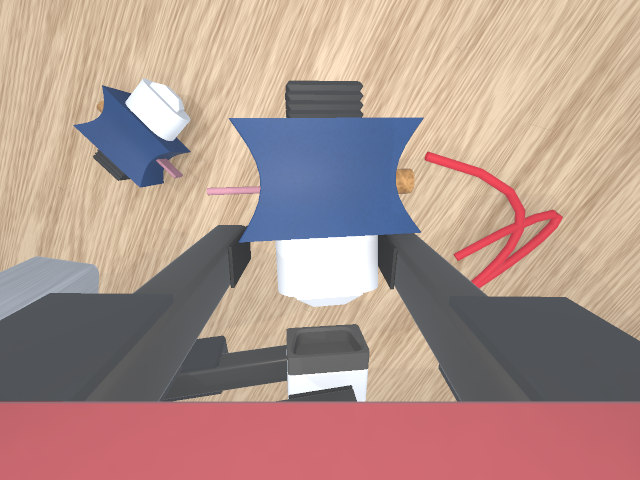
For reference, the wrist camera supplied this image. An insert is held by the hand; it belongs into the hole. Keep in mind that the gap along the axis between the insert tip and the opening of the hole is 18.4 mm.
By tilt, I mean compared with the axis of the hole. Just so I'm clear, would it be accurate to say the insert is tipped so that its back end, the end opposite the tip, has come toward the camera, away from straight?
No
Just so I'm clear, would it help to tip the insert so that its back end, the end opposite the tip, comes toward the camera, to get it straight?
Yes
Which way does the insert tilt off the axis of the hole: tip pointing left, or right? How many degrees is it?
3° right
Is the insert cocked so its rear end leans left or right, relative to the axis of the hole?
Left
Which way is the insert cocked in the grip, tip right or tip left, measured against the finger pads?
Right
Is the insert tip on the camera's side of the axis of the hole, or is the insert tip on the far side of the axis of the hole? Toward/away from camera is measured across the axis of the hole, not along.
Camera's side
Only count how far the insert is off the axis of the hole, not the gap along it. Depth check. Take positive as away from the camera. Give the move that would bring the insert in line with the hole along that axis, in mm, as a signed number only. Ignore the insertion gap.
+4.1
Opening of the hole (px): (325, 339)
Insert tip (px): (328, 302)
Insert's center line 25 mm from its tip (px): (326, 233)
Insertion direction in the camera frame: [-0.02, 0.96, 0.29]
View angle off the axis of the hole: 55°
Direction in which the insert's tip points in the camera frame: [0.03, 0.99, 0.16]
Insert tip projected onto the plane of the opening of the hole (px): (327, 346)
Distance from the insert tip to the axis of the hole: 4.1 mm
